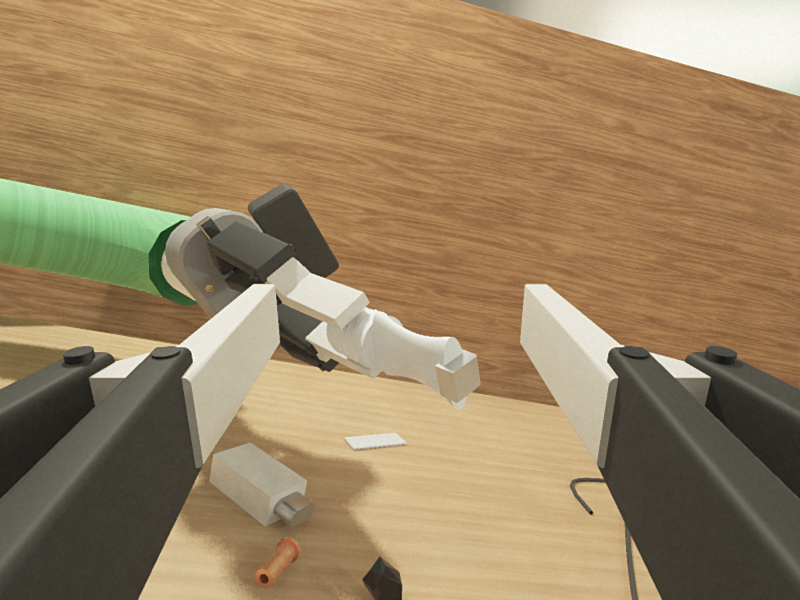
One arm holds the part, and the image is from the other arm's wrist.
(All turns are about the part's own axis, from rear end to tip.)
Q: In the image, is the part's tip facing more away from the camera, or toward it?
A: toward
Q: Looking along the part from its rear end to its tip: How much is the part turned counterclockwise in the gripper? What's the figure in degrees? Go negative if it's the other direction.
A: 17
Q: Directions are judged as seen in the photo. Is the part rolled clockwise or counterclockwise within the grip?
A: clockwise
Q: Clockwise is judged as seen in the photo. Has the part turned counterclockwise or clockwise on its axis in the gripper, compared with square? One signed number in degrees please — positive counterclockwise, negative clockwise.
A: -17
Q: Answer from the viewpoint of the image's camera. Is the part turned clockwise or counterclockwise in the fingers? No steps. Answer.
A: clockwise
